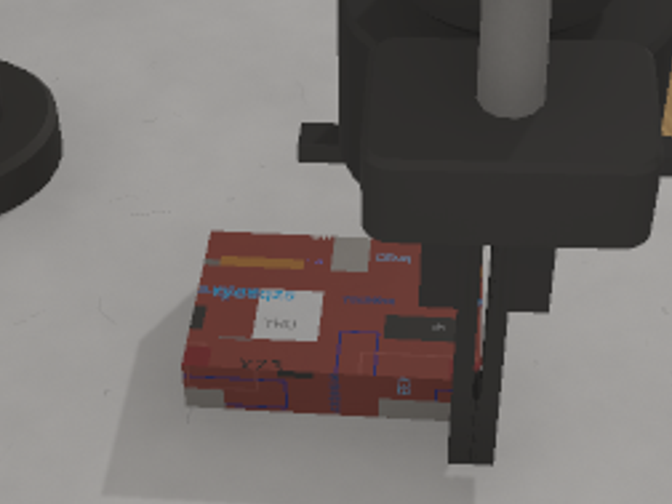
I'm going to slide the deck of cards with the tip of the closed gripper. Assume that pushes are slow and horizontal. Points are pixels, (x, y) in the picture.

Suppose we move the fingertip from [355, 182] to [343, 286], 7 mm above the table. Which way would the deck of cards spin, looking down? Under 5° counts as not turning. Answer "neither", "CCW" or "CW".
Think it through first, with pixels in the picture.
In the picture, it goes mostly down.
The center of mass is at [338, 322]. Projected to the push's height, it's at [338, 328].
The push's line passes through the center of mass.
Pushing down, through the center of mass, slides it with almost no turn.
Answer: neither
